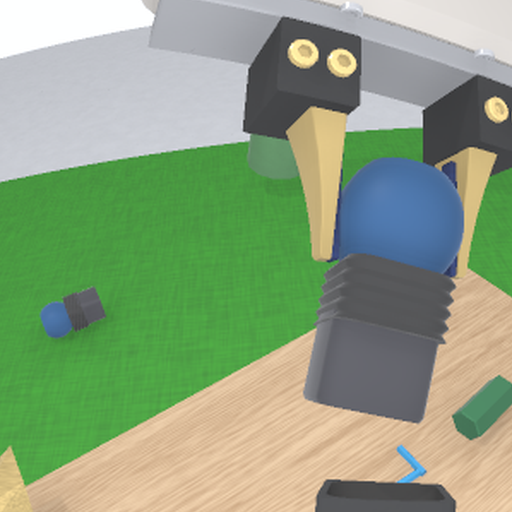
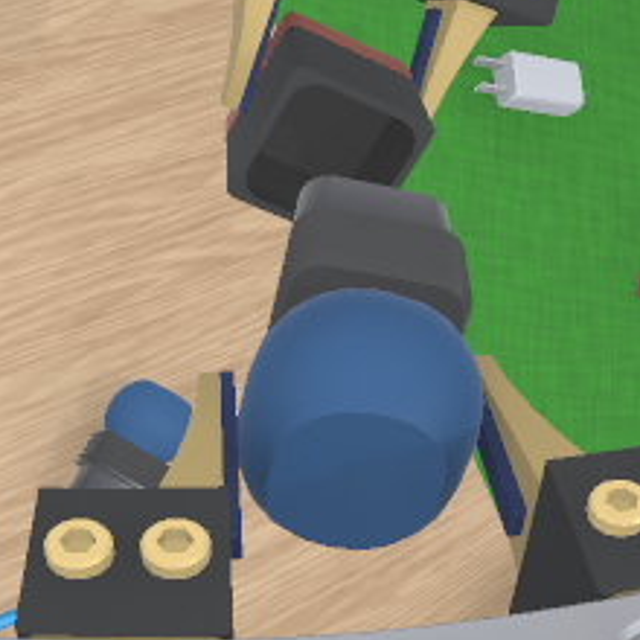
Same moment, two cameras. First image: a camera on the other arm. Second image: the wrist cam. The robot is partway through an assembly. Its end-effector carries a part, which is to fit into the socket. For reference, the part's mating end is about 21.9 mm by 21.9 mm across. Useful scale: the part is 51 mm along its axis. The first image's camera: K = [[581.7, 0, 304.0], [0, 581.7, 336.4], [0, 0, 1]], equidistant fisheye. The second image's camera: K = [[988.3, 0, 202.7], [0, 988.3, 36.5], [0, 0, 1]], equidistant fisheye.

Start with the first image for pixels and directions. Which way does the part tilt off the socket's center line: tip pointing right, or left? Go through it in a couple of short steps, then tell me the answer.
Tip at x=359, y=411
50 mm back along its center line: x=405, y=179
If it were straight, that would be at x=367, y=176
The difference has a component of 37.3 px right
At about 4.63 px/mm, that's 37.3 / 4.63 = 8.1 mm
Its back end leans asin(8.1 / 50) = 9° that way, so its tip points left
So: Left
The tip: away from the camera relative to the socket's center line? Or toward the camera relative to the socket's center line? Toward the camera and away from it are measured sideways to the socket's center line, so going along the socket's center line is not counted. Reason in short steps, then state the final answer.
The first image: tip at x=359, y=411, socket at x=385, y=490
The second image: tip at x=363, y=247, socket at x=330, y=161
Let g be the gap along the axis, d the offset away from the first image's camera, and s the offset to the right in the first image
s ≈ -5.8 mm
In the first image it looks 15.8 mm out along the axis: 0.99 g + 0.15 d = 15.8
In the second image it looks 2.1 mm across the axis (right is positive): -0.64 d - 0.77 s = 2.1
Solving: g = 15.4 mm, d = 3.7 mm
So: Away
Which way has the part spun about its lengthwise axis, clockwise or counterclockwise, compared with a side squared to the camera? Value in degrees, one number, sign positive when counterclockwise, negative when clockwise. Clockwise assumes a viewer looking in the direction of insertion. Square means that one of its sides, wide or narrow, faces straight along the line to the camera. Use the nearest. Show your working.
Across its tip, its midline runs from x=310, y=400 to x=406, y=420
Square to the camera, that would run from x=309, y=400 to x=409, y=421
So it's rolled about 16° counterclockwise
So: 16
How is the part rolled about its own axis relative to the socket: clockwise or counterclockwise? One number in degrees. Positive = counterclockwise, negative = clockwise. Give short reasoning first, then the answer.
Across its tip, its midline runs from x=310, y=400 to x=406, y=420
Matched to the socket, that would run from x=309, y=400 to x=410, y=421
So it's rolled about 17° counterclockwise
So: 17
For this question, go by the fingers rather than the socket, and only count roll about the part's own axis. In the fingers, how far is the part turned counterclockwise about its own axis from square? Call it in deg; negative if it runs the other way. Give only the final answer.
-11
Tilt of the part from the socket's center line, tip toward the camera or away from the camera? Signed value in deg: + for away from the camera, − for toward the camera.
0
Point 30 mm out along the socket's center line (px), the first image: x=392, y=338
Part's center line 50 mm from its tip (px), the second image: x=355, y=482
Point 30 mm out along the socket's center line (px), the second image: x=353, y=272
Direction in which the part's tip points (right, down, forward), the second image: [0.15, -0.30, 0.94]
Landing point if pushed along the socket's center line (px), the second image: x=350, y=193
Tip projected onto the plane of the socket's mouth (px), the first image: x=355, y=486
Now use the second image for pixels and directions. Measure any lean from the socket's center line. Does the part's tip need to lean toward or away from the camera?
It needs to lean toward the camera.
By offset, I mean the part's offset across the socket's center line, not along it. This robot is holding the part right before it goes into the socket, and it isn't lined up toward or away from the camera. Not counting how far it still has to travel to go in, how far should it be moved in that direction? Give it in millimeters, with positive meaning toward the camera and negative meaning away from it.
+6.6 mm
